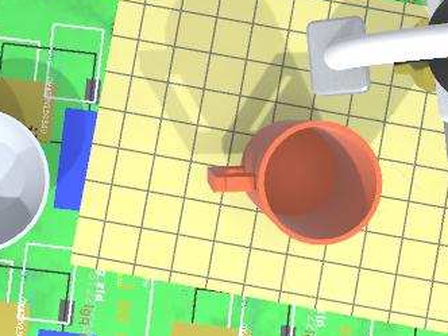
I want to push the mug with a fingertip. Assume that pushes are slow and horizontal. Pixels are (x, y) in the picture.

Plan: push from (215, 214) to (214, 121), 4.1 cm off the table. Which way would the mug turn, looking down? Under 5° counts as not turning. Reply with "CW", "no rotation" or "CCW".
CW

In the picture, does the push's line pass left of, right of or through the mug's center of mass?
Left of it

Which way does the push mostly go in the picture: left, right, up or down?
up
